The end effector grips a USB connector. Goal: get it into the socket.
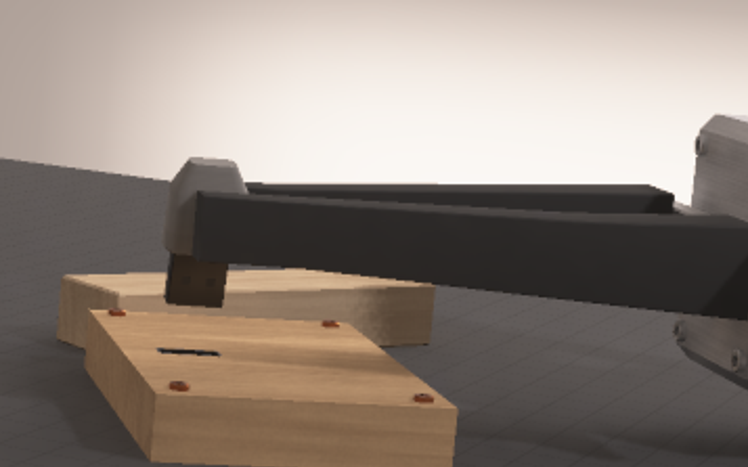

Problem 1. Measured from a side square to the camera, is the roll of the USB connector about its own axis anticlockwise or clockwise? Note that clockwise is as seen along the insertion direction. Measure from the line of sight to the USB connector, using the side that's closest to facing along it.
Anticlockwise
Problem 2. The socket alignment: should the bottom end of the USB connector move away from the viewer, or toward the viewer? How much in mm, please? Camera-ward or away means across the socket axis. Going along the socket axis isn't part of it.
Hard to tell from this view: probably between 4.0 mm toward and 7.0 mm away. I'd look again from closer, or from another side.
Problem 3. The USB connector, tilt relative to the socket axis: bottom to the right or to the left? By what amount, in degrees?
3 degrees left
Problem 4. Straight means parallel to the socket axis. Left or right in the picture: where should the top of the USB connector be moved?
Left
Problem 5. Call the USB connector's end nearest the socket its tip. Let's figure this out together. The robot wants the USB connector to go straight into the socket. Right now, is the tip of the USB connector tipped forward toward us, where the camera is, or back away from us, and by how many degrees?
Back away from us, 11 degrees.
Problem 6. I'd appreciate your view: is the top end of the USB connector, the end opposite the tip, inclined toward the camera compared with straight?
Yes
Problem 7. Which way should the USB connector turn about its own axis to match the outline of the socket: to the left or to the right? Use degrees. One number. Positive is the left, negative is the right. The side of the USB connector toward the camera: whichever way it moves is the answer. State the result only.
0
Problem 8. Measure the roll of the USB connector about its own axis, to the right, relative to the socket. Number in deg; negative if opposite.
0
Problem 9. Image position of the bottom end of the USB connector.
[192, 303]
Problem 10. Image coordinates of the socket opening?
[188, 352]
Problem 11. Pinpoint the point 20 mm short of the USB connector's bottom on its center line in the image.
[205, 213]
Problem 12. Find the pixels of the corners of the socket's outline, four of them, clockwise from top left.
[157, 348], [215, 351], [219, 356], [161, 353]
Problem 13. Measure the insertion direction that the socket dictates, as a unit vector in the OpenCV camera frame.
[-0.08, 0.99, 0.15]
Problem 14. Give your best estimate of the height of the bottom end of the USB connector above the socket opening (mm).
10.6
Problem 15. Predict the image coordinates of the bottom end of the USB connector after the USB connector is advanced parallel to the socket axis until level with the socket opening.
[188, 352]
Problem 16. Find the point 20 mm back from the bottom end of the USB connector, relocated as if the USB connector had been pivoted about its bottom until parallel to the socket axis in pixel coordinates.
[201, 209]
